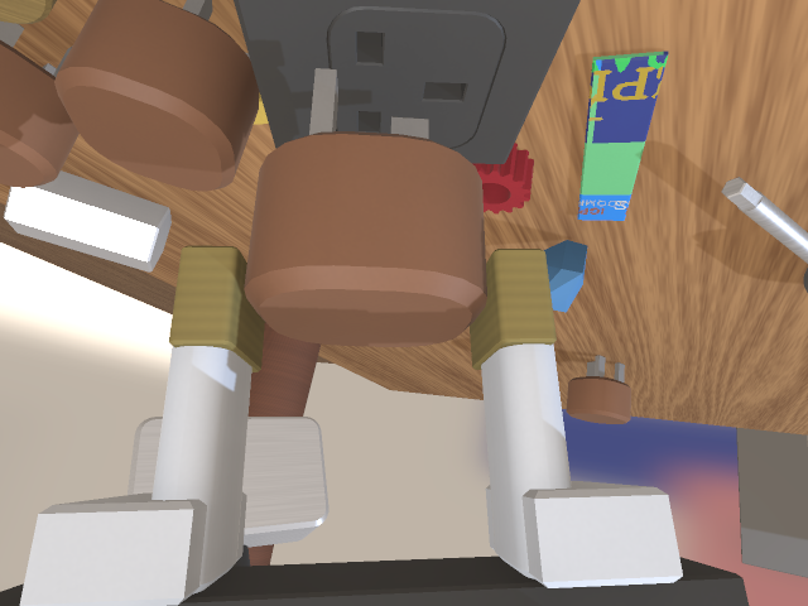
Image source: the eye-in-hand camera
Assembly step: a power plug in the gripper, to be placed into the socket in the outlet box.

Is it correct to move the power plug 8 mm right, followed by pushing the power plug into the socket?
Not yet. Tilt the power plug's tail end 2° right, pivoting on its tip. Then make that move, and slide it straight in.

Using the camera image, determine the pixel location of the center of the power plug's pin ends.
[375, 120]

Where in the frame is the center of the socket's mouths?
[411, 91]

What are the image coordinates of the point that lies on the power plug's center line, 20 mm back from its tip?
[372, 200]

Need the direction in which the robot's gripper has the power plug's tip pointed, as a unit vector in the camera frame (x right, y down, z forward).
[0.01, -0.95, 0.32]

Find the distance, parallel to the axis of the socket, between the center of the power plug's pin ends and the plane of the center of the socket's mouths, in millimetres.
8 mm

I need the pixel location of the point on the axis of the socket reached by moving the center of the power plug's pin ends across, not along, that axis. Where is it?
[412, 121]

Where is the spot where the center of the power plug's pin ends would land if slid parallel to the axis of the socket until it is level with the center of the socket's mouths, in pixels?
[375, 90]
